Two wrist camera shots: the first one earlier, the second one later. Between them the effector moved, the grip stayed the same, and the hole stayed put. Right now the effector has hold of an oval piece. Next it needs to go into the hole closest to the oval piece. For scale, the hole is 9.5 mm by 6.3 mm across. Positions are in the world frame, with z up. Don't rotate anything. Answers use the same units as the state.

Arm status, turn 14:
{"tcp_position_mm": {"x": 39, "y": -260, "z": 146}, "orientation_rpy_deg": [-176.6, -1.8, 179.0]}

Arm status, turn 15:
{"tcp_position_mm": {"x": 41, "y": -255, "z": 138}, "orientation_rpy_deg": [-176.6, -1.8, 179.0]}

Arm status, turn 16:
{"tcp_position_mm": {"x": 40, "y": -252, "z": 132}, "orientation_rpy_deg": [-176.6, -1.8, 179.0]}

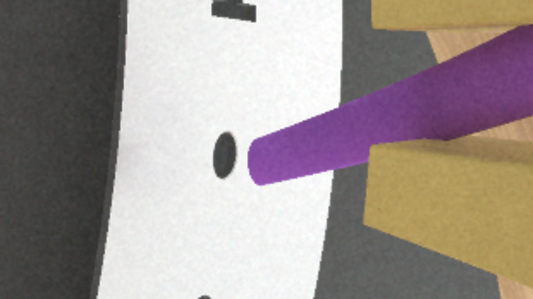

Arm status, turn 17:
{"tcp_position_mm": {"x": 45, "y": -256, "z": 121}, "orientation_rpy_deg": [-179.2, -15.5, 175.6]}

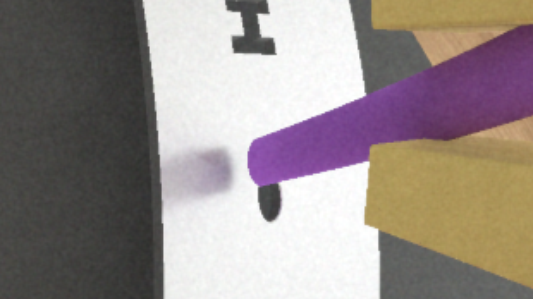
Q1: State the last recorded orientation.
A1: [-179.2, -15.5, 175.6]
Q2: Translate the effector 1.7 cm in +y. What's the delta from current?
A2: {"x": 0, "y": 17, "z": 0}
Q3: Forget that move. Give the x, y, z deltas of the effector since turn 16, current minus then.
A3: {"x": 5, "y": -4, "z": -11}
